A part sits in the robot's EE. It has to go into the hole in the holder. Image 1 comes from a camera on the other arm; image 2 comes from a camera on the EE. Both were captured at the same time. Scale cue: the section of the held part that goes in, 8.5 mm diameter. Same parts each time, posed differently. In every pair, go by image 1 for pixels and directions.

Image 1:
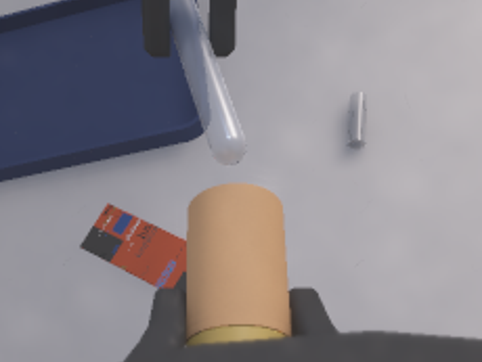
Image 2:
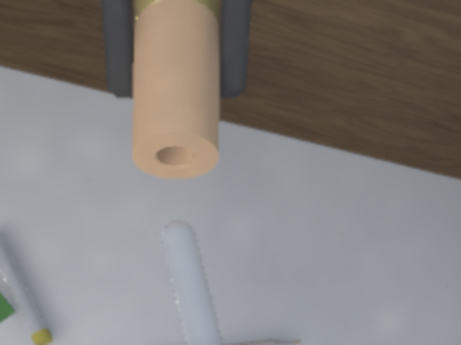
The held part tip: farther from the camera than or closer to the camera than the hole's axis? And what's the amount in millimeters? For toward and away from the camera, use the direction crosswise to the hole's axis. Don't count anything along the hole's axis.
1.6 mm farther
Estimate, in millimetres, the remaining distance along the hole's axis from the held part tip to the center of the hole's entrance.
15.4 mm

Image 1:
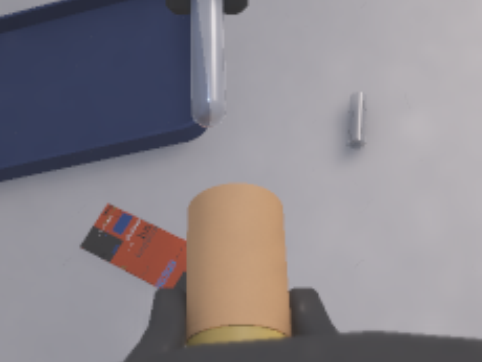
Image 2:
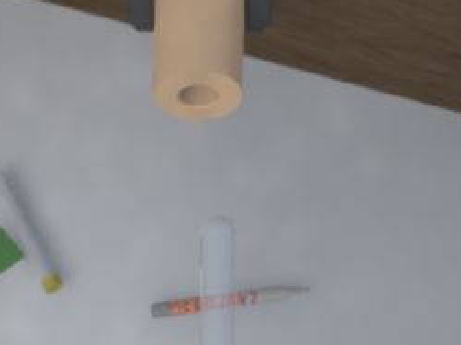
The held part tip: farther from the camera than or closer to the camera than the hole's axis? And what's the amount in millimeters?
2.1 mm farther
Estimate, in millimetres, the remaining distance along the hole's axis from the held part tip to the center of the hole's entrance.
27.2 mm

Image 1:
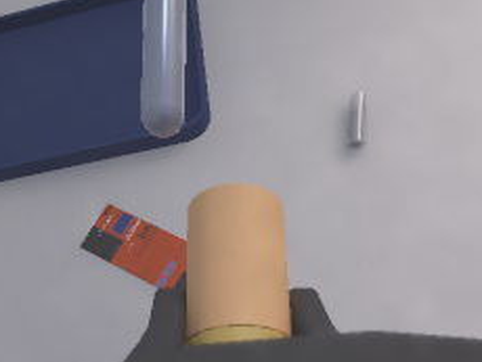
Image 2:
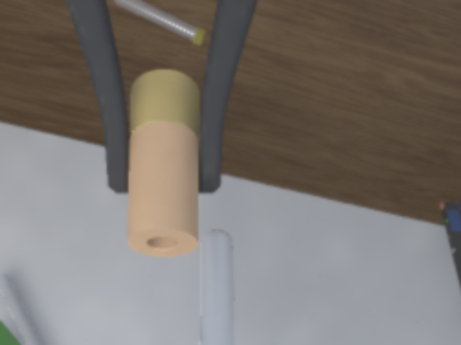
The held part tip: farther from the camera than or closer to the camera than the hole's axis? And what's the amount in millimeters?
19.0 mm closer
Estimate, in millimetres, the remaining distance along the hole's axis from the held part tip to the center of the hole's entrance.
5.0 mm

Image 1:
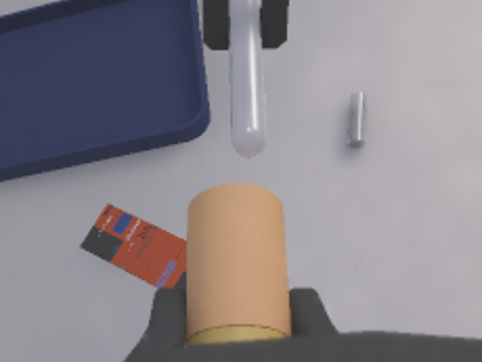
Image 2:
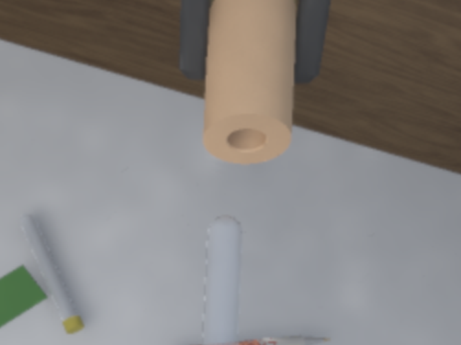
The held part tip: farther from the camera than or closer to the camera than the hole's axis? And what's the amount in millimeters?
2.4 mm farther
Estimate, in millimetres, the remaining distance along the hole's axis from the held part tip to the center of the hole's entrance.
18.1 mm

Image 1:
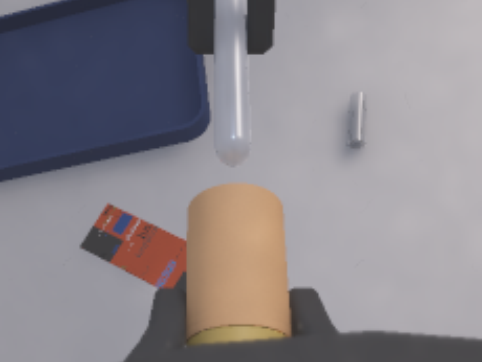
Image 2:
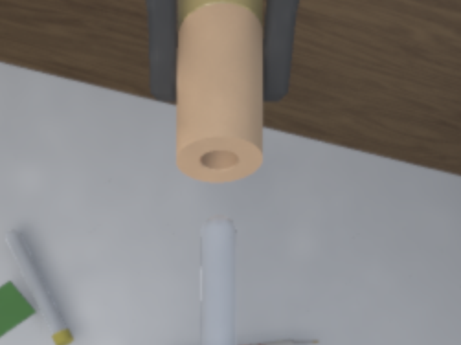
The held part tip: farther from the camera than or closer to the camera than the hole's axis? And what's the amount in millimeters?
0.0 mm
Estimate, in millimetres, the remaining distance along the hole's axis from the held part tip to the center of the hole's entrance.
13.9 mm
